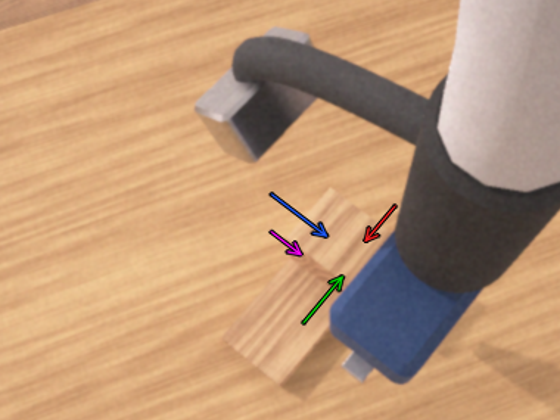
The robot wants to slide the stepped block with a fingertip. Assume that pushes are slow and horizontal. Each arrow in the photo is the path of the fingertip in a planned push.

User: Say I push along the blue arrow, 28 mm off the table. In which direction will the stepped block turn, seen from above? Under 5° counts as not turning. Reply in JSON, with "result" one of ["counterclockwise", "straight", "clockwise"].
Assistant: {"result": "clockwise"}
